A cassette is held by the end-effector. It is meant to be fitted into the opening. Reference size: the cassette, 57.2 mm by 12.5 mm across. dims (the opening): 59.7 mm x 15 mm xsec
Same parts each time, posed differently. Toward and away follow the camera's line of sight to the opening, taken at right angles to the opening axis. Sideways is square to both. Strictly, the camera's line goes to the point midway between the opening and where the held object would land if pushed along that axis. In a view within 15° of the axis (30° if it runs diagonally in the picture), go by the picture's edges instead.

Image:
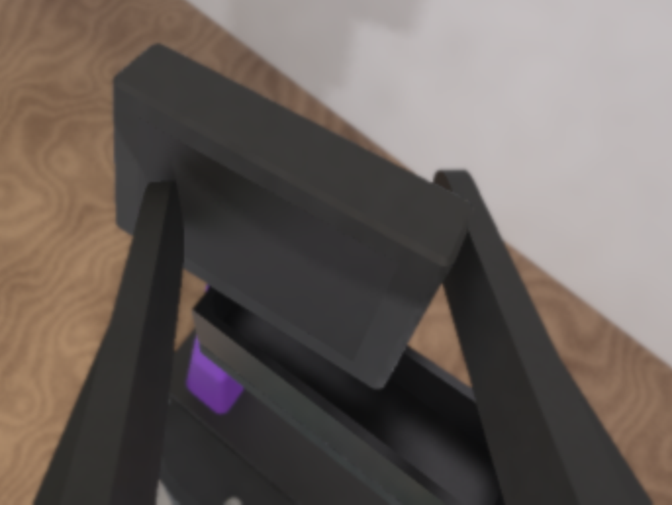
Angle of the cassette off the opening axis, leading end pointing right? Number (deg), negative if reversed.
-7
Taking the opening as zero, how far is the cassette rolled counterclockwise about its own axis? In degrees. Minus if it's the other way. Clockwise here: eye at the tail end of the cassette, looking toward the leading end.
6
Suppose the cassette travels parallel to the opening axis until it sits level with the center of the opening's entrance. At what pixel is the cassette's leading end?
[254, 294]

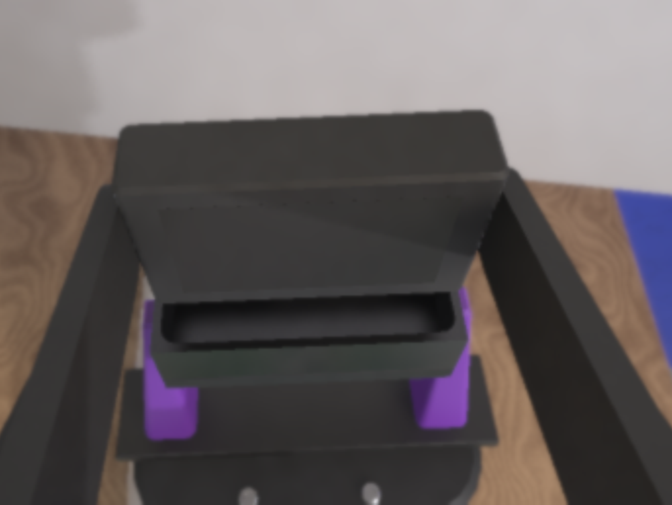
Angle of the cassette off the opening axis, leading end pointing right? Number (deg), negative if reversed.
0
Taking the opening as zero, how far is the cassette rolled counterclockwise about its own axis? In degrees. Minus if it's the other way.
0
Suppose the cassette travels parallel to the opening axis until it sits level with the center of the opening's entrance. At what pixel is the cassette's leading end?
[306, 300]

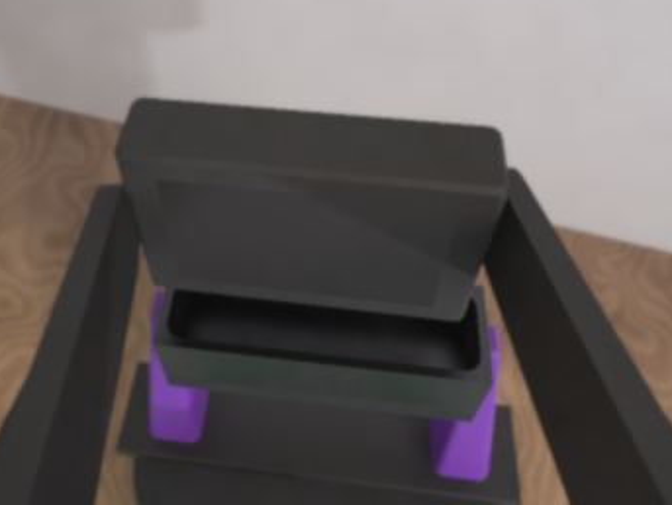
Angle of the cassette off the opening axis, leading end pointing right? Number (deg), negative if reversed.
0
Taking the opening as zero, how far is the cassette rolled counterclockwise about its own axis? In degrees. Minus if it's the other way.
-1
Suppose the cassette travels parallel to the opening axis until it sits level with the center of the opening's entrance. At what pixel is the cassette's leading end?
[305, 296]

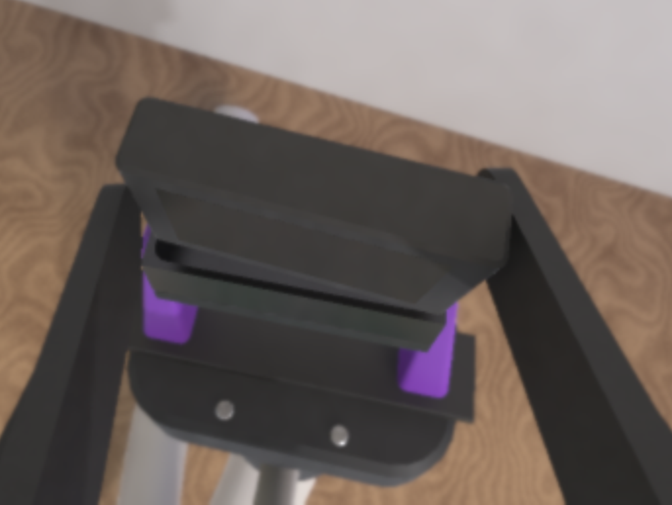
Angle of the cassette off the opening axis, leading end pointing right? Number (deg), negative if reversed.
-1
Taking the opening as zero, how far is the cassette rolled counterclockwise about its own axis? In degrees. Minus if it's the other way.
-4
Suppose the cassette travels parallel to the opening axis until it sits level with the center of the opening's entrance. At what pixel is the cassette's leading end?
[300, 266]

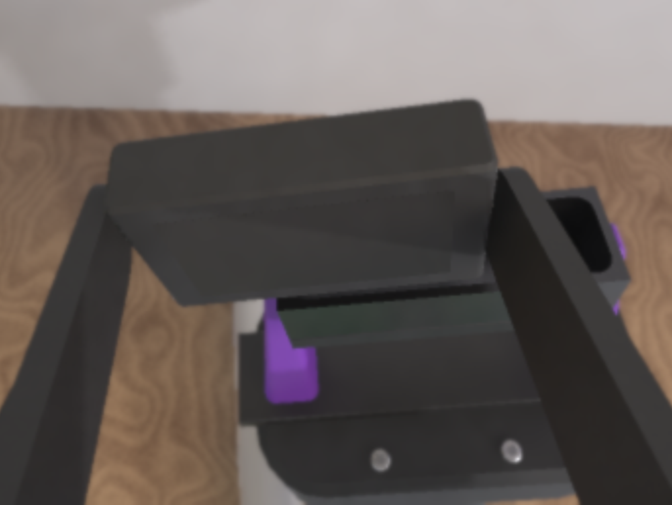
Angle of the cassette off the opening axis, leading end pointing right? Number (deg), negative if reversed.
1
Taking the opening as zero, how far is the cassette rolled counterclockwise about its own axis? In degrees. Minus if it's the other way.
0
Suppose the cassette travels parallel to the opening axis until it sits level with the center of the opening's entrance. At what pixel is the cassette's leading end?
[324, 263]

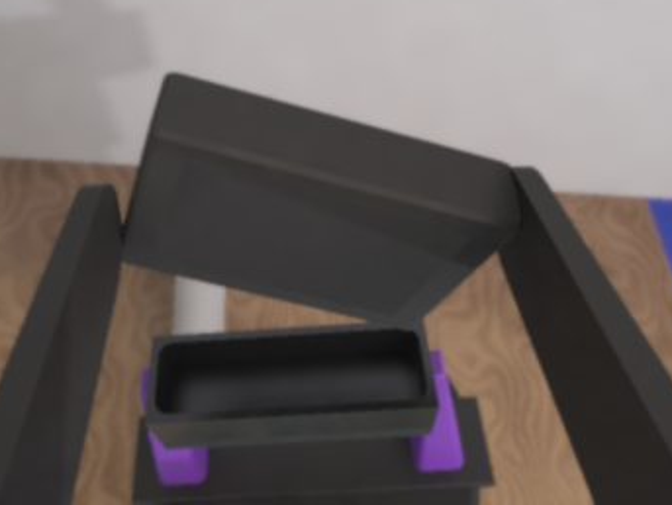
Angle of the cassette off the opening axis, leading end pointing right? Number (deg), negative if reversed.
-21
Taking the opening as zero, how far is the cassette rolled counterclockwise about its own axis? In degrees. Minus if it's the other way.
-8
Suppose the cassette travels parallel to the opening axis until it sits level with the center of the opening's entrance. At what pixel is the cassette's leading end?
[286, 340]

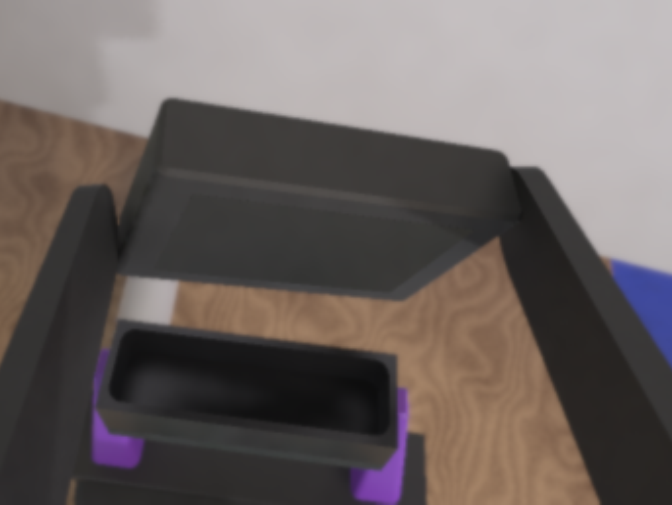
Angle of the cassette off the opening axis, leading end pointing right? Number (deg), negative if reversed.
-16
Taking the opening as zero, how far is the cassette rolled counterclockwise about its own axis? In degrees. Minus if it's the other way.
8
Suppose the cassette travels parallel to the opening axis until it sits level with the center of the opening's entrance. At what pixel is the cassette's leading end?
[262, 323]

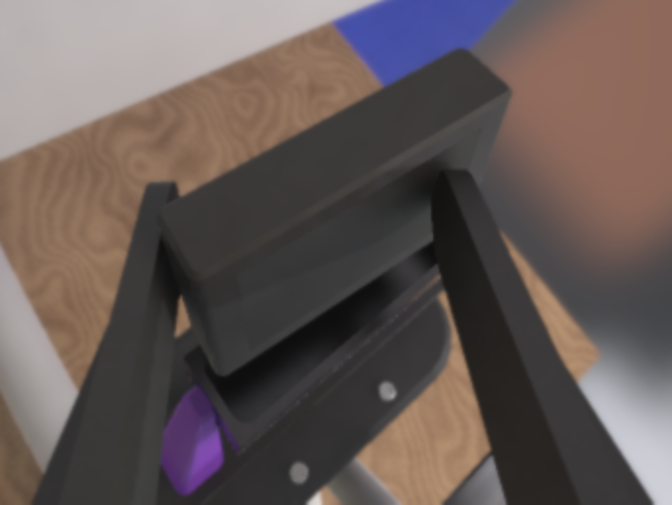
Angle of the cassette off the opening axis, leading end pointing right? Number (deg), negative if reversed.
8
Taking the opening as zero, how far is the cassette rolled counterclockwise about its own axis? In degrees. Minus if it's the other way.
-6
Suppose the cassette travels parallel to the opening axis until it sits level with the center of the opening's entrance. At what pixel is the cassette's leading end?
[327, 283]
